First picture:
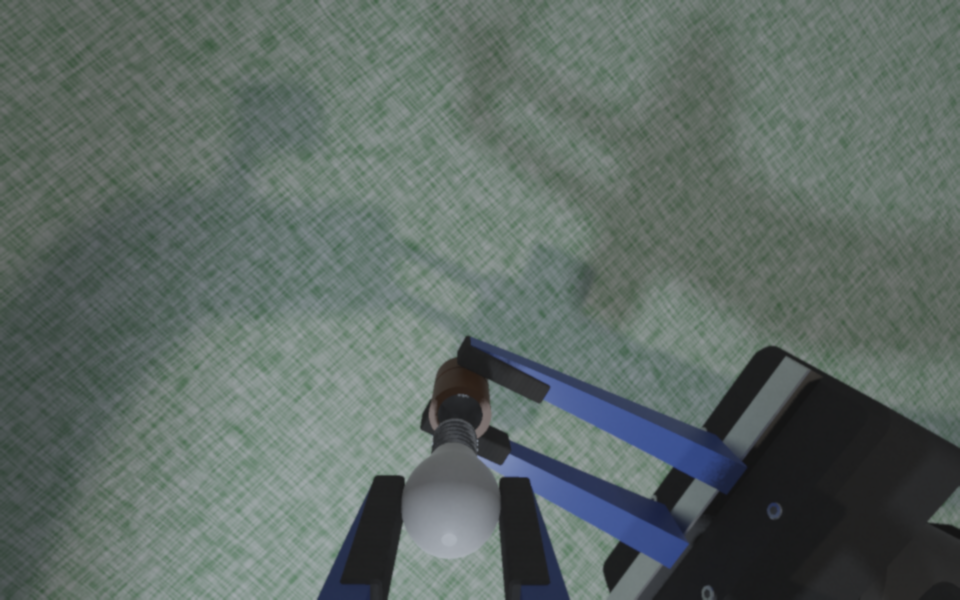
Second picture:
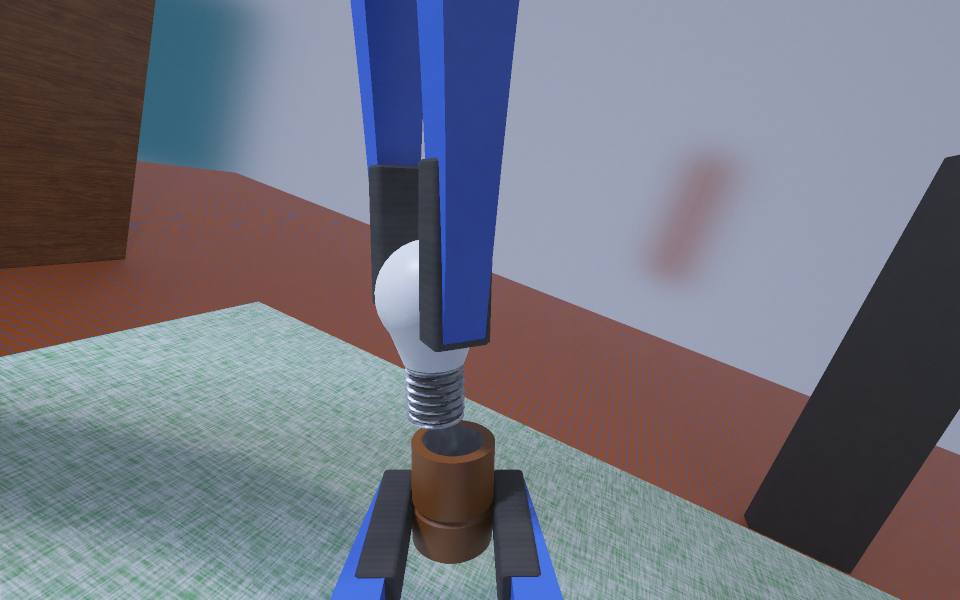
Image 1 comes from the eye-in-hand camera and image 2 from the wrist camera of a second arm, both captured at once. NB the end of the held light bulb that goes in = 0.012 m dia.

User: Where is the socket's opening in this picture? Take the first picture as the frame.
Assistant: (460, 415)

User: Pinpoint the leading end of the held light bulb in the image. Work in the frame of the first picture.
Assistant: (455, 436)

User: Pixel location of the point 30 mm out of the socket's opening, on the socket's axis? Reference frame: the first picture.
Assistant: (457, 482)

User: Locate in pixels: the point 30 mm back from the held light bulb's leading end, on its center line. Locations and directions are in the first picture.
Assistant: (450, 517)

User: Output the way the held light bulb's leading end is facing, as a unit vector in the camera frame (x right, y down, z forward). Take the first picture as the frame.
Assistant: [-0.03, -0.28, 0.96]

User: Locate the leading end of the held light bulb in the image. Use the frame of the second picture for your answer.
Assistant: (435, 416)

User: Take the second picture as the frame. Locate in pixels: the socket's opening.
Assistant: (453, 439)

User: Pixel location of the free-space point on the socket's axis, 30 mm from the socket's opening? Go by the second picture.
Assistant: (455, 298)

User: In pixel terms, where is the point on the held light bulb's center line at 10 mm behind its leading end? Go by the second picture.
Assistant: (434, 370)

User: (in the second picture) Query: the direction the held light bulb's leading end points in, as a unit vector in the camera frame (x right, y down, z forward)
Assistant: [0.00, 0.97, 0.24]

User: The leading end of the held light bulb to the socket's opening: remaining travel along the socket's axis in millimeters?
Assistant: 5.5 mm

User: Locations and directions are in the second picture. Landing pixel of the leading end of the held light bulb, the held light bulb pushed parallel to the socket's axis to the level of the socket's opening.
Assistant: (435, 440)

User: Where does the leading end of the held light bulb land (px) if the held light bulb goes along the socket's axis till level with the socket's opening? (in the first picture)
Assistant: (455, 426)

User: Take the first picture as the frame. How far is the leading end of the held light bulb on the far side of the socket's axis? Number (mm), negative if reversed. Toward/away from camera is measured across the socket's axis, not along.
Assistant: +3.5

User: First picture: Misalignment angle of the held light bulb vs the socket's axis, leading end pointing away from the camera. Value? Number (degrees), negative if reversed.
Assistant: -2
